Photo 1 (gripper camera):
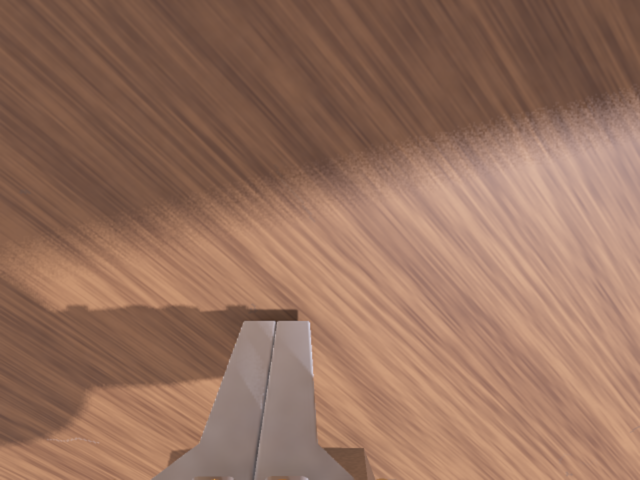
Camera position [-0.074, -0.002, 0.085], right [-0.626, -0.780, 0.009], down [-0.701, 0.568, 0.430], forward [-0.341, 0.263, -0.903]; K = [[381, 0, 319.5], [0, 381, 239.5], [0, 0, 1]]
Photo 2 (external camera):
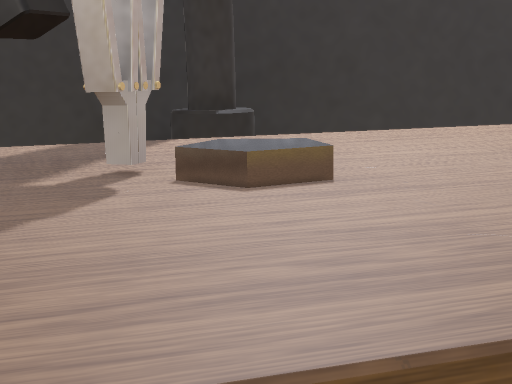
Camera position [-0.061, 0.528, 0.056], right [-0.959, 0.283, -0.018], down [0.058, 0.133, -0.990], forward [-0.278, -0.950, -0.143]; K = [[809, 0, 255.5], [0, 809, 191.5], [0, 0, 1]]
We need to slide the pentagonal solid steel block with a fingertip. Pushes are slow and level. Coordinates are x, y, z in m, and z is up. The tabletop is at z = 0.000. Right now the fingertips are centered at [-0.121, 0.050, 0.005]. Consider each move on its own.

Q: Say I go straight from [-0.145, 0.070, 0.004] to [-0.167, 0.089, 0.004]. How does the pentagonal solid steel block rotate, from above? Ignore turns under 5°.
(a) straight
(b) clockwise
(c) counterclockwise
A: a

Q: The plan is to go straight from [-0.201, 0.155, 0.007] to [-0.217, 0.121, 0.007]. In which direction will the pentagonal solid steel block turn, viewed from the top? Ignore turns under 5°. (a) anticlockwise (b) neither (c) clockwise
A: a

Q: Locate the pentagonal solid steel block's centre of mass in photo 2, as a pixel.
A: [256, 160]

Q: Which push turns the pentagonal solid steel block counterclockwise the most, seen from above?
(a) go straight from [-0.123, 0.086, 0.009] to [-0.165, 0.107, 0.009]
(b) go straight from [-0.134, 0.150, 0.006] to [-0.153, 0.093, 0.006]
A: (a)

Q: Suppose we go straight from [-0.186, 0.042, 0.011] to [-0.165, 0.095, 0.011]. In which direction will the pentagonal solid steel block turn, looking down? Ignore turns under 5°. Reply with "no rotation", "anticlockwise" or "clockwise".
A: anticlockwise

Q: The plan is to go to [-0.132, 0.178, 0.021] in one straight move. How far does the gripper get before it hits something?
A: All the way

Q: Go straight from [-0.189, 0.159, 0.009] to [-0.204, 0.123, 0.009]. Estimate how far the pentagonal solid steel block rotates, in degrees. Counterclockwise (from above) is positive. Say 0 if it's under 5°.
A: 24

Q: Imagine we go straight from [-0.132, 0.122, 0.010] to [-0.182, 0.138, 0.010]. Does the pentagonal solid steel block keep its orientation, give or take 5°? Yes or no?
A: No

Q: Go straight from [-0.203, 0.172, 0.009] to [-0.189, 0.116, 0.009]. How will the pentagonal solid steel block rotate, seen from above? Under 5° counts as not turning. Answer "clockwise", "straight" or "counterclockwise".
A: straight

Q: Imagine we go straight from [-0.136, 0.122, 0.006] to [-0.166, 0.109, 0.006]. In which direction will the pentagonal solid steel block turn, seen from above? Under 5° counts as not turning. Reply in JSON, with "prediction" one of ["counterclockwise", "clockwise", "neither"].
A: {"prediction": "neither"}
